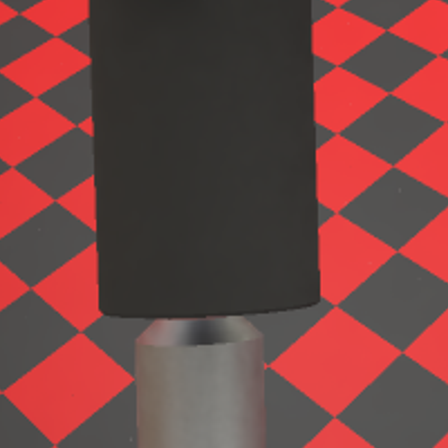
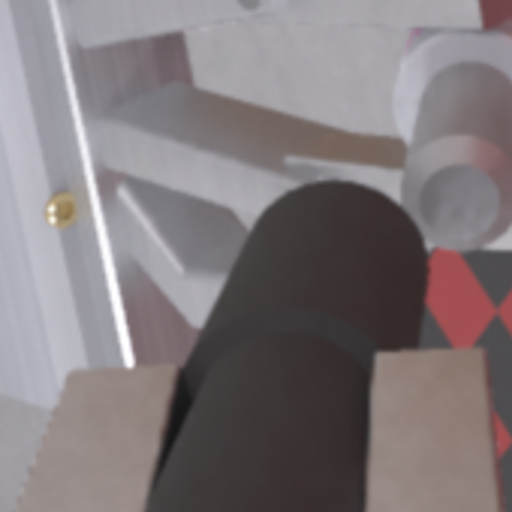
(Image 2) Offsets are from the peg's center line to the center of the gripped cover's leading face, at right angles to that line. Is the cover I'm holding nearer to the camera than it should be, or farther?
It's farther than it should be.

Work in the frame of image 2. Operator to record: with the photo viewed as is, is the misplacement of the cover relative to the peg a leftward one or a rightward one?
Leftward

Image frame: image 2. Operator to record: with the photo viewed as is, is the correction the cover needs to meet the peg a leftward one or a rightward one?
Rightward

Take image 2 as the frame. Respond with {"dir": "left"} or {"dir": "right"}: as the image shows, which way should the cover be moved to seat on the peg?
{"dir": "right"}
